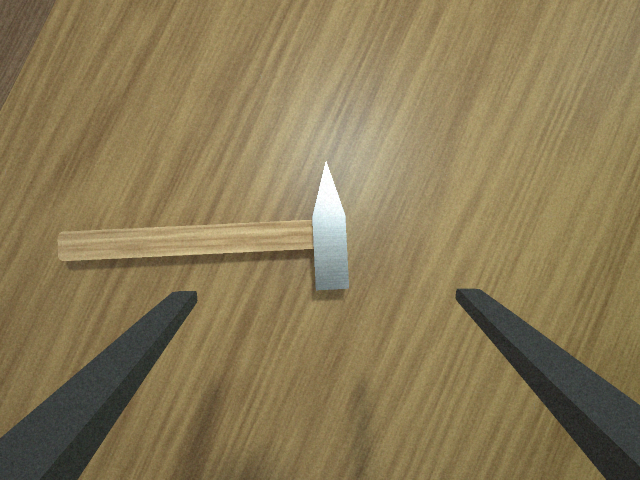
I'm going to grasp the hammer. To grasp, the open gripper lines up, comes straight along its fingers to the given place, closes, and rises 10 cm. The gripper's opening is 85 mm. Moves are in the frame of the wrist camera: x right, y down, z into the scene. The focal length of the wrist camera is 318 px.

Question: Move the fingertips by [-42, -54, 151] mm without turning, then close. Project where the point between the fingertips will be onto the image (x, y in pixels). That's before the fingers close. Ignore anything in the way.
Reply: [270, 194]

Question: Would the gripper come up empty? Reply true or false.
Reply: true
